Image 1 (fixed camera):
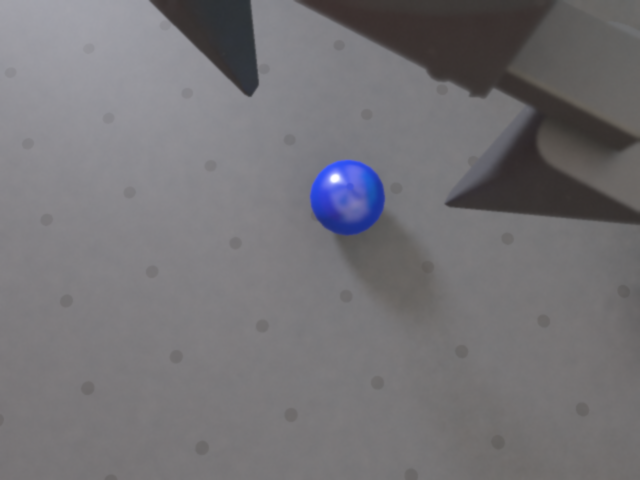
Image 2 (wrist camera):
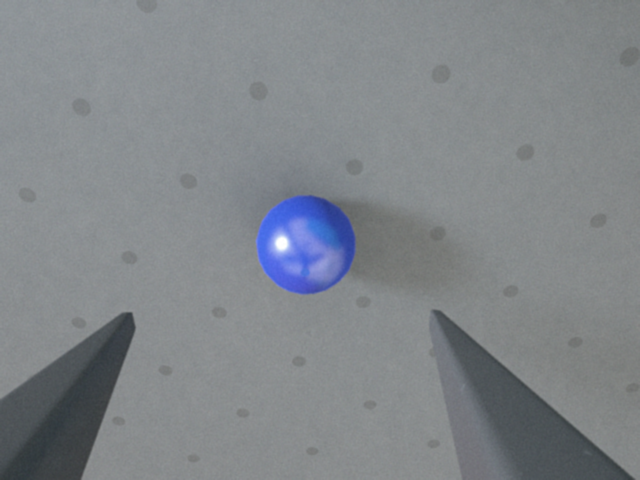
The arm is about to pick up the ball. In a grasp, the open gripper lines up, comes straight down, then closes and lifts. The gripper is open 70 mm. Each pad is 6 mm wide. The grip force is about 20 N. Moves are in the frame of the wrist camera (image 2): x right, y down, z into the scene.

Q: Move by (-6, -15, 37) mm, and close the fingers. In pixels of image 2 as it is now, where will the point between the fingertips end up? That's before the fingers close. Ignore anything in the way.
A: (271, 253)

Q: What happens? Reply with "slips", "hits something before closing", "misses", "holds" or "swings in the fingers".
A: holds

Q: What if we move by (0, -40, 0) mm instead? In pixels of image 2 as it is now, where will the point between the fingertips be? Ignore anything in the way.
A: (281, 149)

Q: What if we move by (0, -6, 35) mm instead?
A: (289, 281)
